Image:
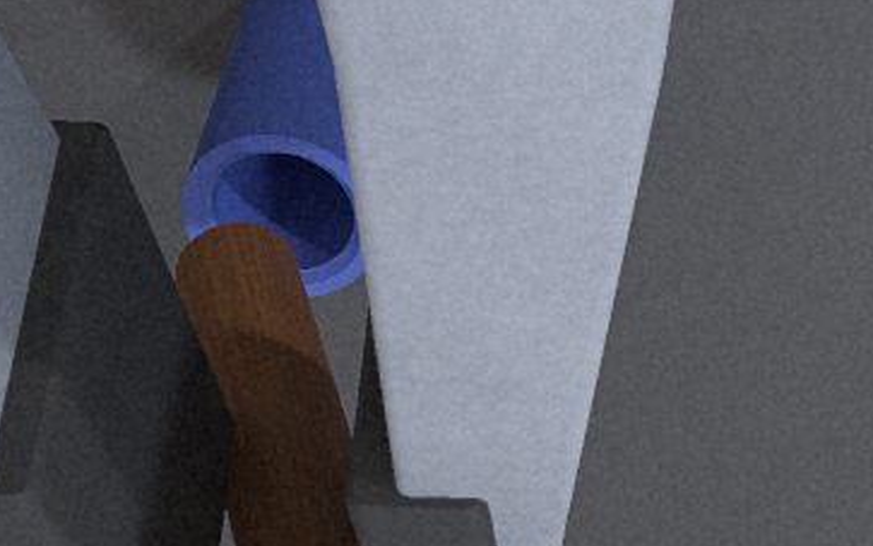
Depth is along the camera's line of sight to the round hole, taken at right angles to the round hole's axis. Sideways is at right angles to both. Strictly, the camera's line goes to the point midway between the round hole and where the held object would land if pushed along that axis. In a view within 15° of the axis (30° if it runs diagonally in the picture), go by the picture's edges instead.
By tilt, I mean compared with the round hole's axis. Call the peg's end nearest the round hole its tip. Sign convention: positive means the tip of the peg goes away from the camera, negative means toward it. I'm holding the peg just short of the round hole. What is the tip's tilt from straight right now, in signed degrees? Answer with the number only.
8
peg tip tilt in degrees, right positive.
-17
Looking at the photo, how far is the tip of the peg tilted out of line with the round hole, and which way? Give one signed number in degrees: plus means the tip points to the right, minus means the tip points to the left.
-17°
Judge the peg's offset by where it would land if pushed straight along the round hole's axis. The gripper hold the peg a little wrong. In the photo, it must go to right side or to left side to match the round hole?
Right side
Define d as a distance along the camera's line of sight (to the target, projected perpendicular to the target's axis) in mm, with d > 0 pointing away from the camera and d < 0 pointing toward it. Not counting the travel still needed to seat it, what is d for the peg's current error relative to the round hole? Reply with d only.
-1.7
